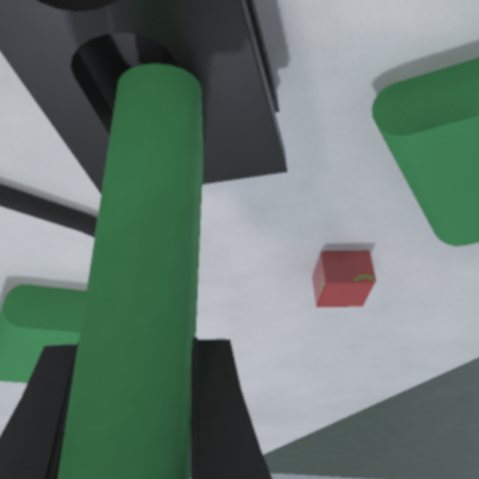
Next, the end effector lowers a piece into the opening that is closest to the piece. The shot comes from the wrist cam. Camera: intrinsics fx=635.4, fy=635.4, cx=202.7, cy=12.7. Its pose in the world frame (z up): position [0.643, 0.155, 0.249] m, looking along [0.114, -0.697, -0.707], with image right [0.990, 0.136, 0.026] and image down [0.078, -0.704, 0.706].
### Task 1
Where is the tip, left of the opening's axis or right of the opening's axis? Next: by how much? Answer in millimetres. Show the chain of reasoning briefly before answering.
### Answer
Tip at (163, 121), opening at (142, 105)
Gap along the axis ≈ 1.5 mm
Pushed straight in, it lands at (163, 115)
Its miss has a component of 21.7 px right
Scale that way ≈ 5.02 px/mm
Offset = 21.7 / 5.02 = 4.3 mm
Final answer: Right, 4.3 mm
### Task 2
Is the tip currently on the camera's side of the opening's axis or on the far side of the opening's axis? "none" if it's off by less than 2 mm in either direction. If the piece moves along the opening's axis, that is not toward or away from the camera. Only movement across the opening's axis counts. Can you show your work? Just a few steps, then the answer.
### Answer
Tip at (163, 121), opening at (142, 105)
Gap along the axis ≈ 1.5 mm
Pushed straight in, it lands at (163, 115)
Its miss has a component of 10.1 px away from the camera
Scale that way ≈ 3.0 px/mm
Offset = 10.1 / 3.0 = 3.4 mm
Final answer: Far side
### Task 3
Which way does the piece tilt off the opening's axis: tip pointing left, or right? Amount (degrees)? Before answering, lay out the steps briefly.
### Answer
Tip at (163, 121)
50 mm back along its center line: (137, 412)
If it were straight, that would be at (157, 408)
The difference has a component of 19.9 px left
At about 6.86 px/mm, that's 19.9 / 6.86 = 2.9 mm
Its tail end leans asin(2.9 / 50) = 3° that way, so its tip points right
Final answer: Right, 3°
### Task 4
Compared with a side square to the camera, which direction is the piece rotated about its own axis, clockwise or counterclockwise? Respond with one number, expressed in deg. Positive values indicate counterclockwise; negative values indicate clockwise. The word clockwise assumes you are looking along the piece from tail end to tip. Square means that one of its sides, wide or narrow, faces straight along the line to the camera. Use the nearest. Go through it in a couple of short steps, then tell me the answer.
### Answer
Across its tip, its midline runs from (125, 121) to (202, 122)
Square to the camera, that would run from (124, 118) to (202, 125)
So it's rolled about 7° counterclockwise
Final answer: 7
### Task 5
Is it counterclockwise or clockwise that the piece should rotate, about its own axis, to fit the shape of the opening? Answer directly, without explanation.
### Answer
Counterclockwise
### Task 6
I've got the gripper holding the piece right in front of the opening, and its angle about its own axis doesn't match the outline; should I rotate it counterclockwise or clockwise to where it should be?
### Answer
Rotate it 12° counterclockwise.
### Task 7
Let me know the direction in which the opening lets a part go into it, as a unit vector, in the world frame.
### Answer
[0.00, 0.00, -1.00]
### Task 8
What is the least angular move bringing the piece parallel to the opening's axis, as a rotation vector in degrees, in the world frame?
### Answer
[-4, 3, 0]
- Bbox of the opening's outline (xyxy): [70, 33, 204, 161]
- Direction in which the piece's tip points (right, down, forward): [0.04, -0.75, 0.66]
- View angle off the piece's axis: 58°
